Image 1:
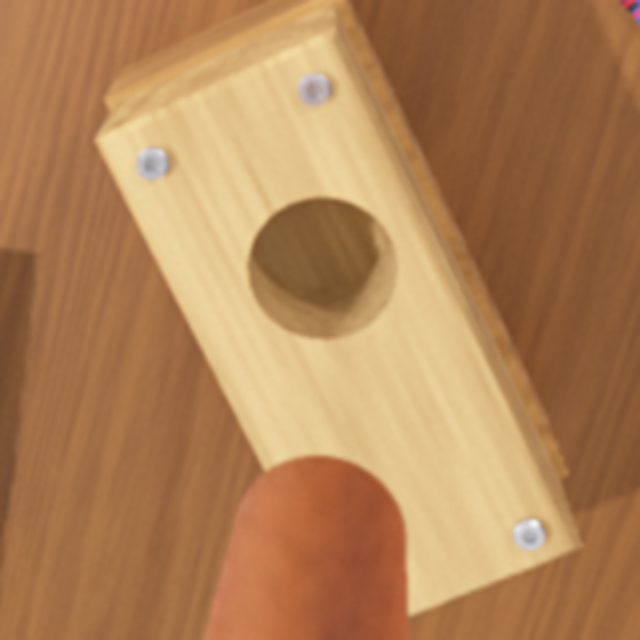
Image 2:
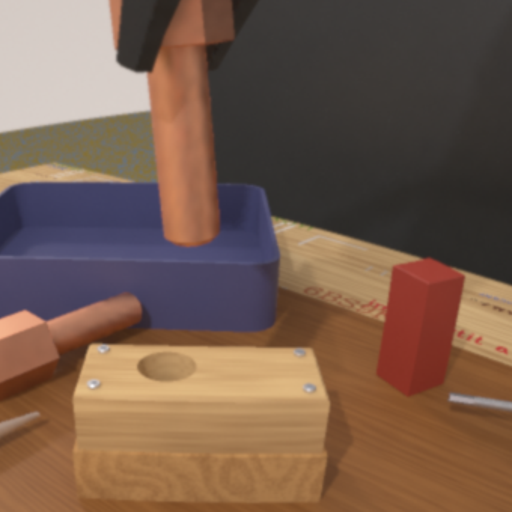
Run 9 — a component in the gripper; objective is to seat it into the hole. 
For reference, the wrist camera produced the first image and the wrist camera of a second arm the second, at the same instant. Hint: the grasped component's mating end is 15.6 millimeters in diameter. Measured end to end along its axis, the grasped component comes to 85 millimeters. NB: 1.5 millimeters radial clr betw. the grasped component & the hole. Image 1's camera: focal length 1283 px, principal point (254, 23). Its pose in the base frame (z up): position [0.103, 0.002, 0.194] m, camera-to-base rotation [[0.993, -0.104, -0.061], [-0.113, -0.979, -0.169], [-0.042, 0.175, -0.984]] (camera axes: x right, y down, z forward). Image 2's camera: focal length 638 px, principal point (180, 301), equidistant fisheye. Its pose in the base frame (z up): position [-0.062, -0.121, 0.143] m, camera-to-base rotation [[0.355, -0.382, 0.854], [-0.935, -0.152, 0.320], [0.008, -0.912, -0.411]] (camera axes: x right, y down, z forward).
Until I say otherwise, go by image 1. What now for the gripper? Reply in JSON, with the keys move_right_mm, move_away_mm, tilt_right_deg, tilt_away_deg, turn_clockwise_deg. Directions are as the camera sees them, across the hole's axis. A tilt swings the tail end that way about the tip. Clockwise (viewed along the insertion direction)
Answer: {"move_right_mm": 0.7, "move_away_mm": -8.4, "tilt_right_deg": 4, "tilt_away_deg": 5, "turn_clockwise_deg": 0}
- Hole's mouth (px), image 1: (322, 269)
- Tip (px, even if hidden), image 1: (321, 527)
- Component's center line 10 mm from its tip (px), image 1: (314, 585)
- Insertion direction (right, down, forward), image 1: [0.04, -0.18, 0.98]
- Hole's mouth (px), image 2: (166, 366)
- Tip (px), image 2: (192, 238)
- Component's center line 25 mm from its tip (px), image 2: (184, 151)
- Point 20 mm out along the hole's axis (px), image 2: (166, 308)
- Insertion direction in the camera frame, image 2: [-0.01, 0.91, 0.41]
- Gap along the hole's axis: 43.3 mm
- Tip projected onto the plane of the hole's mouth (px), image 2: (190, 373)
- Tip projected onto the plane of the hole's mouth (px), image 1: (318, 333)

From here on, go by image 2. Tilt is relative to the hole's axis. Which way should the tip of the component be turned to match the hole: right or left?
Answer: Left

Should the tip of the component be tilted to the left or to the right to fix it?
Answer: The tip should be tilted to the left.
